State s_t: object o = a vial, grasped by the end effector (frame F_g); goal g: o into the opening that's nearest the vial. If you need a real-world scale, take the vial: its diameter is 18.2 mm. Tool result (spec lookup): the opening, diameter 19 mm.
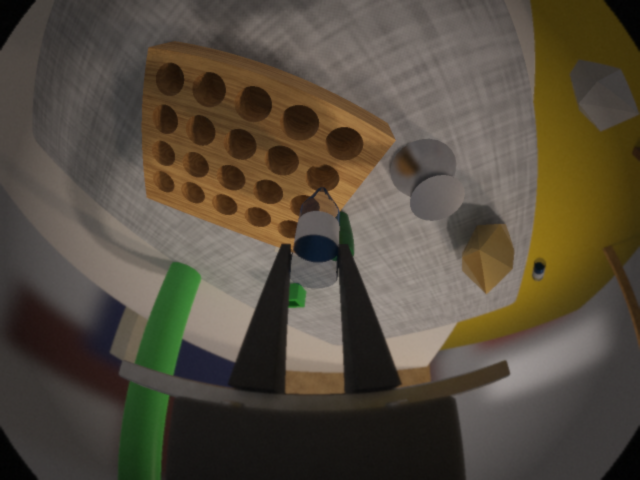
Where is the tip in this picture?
(322, 190)

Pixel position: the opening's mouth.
(322, 178)

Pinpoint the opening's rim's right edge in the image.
(339, 180)

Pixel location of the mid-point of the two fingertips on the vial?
(314, 249)

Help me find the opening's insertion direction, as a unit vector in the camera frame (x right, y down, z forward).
[0.07, -0.76, 0.64]

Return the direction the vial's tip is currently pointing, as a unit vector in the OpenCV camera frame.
[0.07, -0.76, 0.64]

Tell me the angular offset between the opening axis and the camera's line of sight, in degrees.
35

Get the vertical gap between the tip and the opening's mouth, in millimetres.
11.5

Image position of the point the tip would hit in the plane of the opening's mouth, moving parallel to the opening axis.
(323, 177)

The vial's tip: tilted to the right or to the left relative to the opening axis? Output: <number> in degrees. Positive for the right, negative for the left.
0

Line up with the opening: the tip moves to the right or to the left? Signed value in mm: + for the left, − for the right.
+0.7
